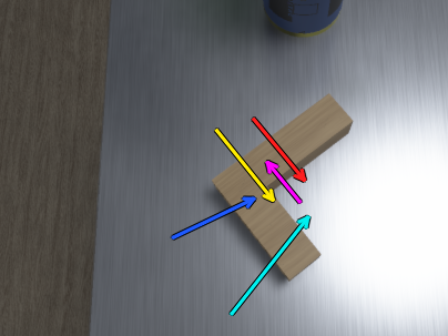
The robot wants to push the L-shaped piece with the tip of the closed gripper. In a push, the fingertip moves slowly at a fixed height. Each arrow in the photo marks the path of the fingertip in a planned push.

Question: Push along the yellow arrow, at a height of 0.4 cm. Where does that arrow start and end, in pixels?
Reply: From [216, 130] to [273, 200]

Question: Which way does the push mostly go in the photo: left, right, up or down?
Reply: down

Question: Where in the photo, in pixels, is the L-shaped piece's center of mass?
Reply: [281, 183]

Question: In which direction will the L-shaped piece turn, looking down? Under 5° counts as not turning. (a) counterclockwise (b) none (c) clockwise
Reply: a
